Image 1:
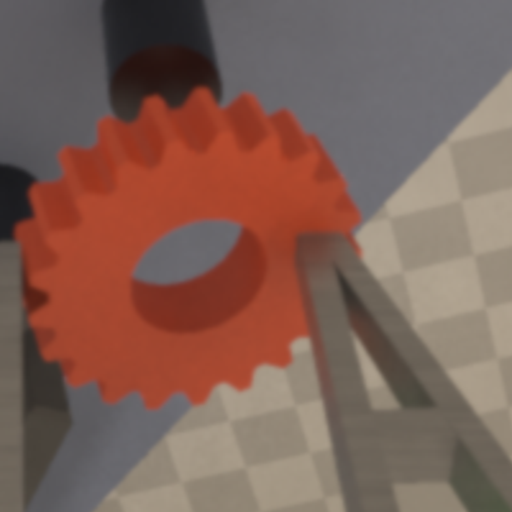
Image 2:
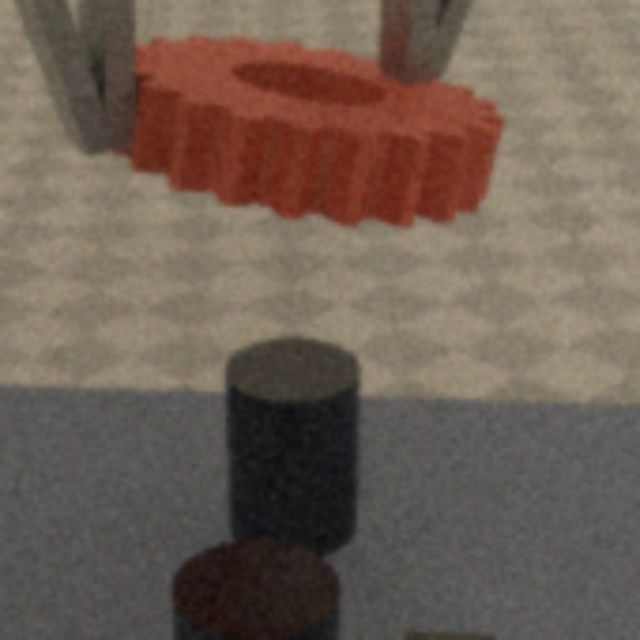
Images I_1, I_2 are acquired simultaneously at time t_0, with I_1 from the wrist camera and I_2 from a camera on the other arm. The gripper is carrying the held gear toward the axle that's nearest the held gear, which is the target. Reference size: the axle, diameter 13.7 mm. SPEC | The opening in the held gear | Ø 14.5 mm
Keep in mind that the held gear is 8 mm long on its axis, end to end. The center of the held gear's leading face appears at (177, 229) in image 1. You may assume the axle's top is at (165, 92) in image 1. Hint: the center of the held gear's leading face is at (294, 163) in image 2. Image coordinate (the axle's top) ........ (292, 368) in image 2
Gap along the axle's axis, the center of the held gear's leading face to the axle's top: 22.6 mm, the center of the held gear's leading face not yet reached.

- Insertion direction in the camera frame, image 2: [0.06, 0.87, 0.50]
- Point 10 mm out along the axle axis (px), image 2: (291, 278)
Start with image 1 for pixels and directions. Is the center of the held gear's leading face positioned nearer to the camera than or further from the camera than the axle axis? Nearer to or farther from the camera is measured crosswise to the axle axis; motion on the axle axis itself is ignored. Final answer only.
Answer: Further
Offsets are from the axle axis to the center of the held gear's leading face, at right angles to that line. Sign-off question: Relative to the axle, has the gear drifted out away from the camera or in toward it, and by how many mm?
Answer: Out away from the camera, 1.7 mm
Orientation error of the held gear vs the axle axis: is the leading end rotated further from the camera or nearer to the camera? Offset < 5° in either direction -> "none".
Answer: none
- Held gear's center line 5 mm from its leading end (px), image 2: (304, 110)
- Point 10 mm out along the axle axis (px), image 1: (173, 143)
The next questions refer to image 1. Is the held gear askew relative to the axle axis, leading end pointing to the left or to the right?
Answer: Left
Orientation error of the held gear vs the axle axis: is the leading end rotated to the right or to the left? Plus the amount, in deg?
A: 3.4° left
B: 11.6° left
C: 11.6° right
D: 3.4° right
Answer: B
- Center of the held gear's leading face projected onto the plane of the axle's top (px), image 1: (159, 105)
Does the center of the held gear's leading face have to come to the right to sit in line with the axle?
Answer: Yes
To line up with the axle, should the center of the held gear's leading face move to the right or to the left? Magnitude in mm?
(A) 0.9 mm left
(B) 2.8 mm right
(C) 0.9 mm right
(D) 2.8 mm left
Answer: C
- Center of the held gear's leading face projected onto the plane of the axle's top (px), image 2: (295, 377)
